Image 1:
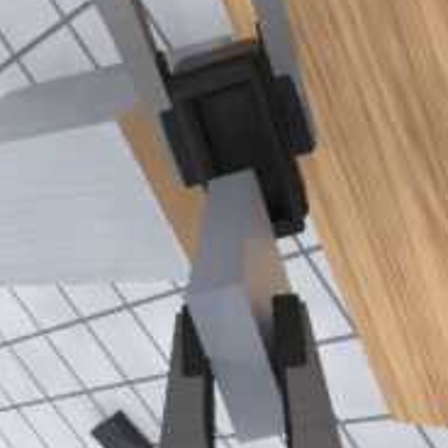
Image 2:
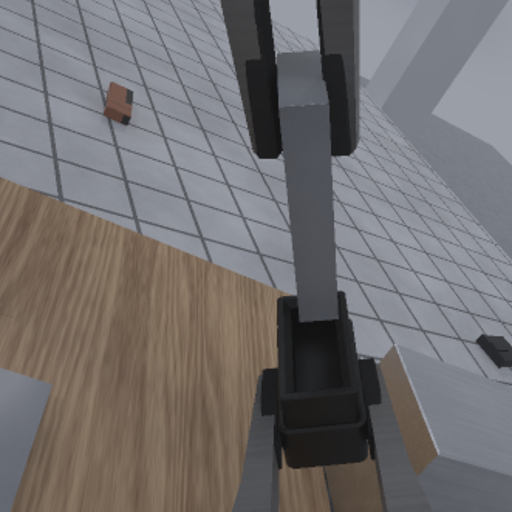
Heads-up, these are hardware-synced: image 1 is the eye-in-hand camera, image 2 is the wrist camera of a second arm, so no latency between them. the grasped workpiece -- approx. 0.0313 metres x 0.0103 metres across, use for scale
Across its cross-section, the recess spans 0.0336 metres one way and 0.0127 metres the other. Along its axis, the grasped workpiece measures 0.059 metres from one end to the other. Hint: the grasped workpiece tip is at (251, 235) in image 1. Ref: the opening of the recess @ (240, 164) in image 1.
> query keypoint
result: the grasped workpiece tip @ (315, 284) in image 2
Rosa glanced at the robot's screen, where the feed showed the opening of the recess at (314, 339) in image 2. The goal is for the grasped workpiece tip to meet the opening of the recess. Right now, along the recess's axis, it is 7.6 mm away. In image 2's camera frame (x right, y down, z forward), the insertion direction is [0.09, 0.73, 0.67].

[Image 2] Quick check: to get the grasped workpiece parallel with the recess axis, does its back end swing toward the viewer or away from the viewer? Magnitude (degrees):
0°
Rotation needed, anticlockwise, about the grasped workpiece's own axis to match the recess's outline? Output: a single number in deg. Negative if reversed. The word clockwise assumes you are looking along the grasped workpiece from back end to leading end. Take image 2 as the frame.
0
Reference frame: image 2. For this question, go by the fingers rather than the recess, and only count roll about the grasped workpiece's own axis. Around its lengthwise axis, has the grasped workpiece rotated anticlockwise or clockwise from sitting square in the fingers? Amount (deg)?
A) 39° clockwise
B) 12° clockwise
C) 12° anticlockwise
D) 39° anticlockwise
C
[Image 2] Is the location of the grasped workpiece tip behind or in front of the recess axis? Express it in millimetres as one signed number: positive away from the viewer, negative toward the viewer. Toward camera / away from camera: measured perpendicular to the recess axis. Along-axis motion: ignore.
+15
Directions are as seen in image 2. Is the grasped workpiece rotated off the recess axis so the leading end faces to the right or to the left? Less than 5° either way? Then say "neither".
neither
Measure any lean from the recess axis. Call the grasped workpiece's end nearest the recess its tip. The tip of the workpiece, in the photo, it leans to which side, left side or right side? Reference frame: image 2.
left
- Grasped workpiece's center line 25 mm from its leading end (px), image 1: (247, 283)
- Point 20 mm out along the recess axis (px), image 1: (239, 195)
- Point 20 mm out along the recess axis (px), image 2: (307, 282)
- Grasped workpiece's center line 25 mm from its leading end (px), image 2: (310, 208)
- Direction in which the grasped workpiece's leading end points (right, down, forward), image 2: [0.05, 0.74, 0.68]
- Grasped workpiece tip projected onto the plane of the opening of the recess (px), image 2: (318, 304)
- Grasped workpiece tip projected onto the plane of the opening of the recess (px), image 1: (251, 223)
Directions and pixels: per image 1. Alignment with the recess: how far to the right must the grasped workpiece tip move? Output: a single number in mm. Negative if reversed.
-3
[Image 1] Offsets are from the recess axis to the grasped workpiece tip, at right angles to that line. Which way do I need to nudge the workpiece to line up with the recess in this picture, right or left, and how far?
Left, 3 mm
